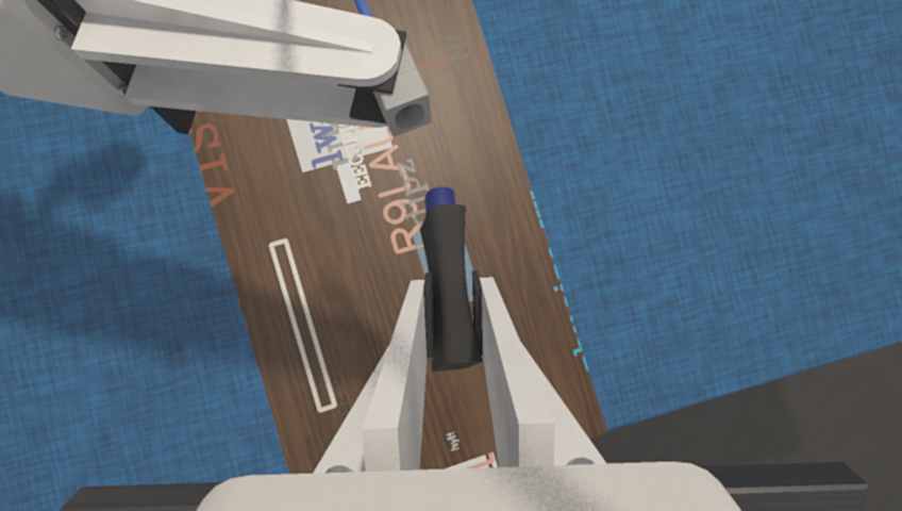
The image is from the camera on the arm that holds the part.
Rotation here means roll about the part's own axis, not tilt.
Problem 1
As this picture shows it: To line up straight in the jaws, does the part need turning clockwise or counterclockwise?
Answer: Counterclockwise
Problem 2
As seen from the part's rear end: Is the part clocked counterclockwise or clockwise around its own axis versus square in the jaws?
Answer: Clockwise
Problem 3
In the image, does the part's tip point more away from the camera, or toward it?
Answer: Away
